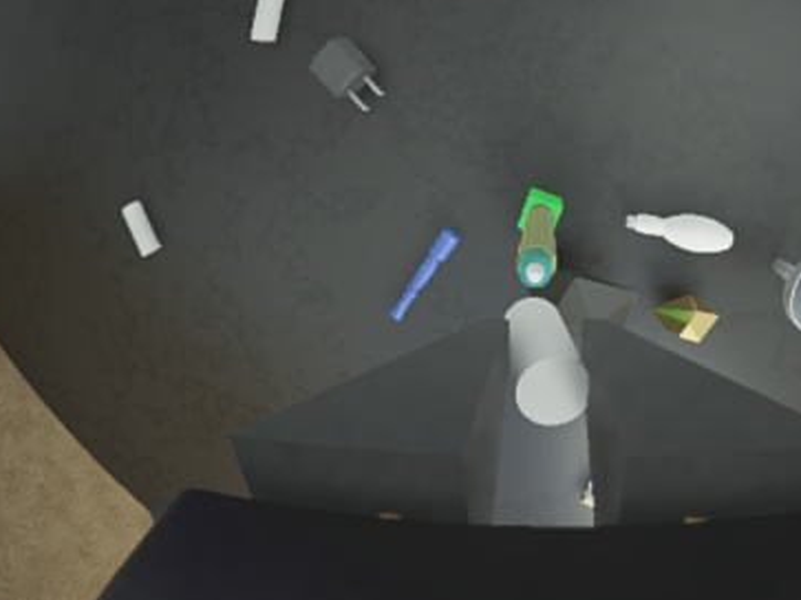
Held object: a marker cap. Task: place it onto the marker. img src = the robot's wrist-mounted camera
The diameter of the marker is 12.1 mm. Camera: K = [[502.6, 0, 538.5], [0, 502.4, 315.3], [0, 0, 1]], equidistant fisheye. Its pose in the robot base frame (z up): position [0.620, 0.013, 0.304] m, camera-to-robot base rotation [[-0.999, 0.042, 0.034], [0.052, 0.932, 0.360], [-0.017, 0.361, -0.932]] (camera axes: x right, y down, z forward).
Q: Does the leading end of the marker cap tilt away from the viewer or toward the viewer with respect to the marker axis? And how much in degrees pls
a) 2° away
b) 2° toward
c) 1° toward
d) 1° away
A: a
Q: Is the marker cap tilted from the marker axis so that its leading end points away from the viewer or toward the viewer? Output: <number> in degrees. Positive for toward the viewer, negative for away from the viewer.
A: -2
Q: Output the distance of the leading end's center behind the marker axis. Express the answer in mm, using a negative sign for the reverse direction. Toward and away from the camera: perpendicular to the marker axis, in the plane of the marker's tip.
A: 6.3
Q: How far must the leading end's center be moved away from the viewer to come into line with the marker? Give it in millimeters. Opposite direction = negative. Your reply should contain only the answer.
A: -6.3
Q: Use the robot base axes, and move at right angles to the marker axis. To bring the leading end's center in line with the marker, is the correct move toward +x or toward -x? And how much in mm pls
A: -x, 0.5 mm
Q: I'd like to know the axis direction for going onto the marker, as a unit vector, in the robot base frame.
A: [0.00, 0.00, -1.00]
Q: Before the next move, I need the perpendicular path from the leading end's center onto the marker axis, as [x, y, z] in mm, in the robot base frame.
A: [-0.5, -6.2, 0.0]
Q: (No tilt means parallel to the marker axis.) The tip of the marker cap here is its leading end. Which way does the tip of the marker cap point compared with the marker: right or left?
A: Left
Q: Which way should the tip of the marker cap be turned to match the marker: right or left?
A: Right
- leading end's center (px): (532, 324)
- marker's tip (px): (534, 277)
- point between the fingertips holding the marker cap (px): (545, 338)
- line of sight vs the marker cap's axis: 22°
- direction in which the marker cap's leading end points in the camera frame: [-0.13, -0.34, 0.93]
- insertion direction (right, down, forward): [0.02, -0.36, 0.93]
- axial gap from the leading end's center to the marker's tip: 25.3 mm
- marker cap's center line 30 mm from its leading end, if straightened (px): (528, 374)
